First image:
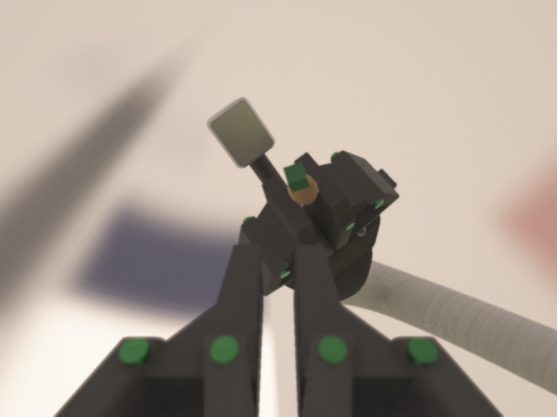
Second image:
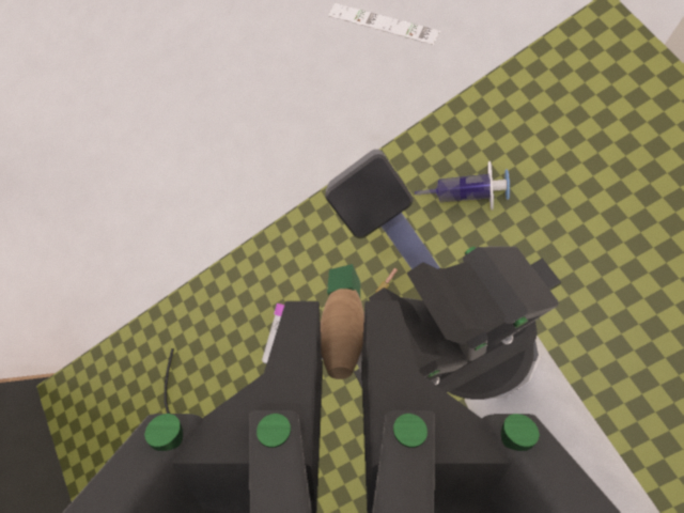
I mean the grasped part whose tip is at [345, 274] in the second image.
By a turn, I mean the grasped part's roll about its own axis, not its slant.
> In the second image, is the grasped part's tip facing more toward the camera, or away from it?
away
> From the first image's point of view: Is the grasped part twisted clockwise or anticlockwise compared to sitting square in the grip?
clockwise
